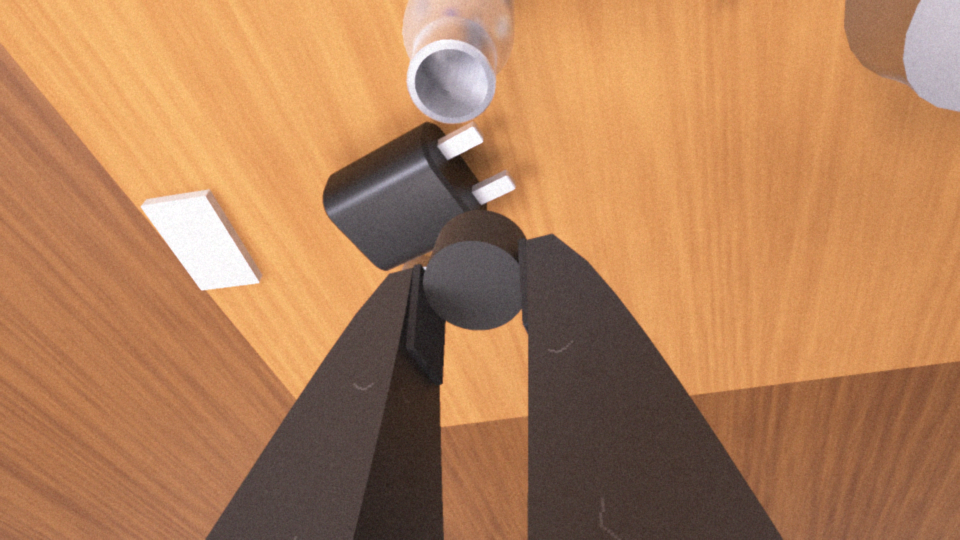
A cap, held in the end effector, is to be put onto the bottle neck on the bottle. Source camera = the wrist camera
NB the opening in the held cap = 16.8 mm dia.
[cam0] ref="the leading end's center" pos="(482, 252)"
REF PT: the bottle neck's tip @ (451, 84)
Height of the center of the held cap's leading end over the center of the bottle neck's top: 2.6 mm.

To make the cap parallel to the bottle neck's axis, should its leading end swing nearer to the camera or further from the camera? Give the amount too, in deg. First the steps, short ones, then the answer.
Leading end at (482, 252)
10 mm back along its center line: (477, 275)
If it were straight, that would be at (481, 284)
The difference has a component of 7.8 px nearer to the camera
At about 3.46 px/mm, that's 7.8 / 3.46 = 2.3 mm
Its tail end leans asin(2.3 / 10) = 13° that way, so its leading end points further from the camera
Answer: 13° nearer
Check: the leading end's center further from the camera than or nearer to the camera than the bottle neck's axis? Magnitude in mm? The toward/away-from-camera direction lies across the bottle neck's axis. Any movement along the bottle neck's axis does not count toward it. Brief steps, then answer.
Leading end at (482, 252), bottle neck at (451, 84)
Gap along the axis ≈ 2.6 mm
Pushed straight on, it lands at (483, 245)
Its miss has a component of 155.0 px further from the camera
Scale that way ≈ 4.14 px/mm
Offset = 155.0 / 4.14 = 37.4 mm
Answer: 37.4 mm further
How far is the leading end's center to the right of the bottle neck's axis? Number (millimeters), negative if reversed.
9.1
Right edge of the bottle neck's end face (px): (495, 88)
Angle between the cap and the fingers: 20°
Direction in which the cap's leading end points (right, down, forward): [0.11, -0.49, 0.86]
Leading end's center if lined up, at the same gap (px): (449, 91)
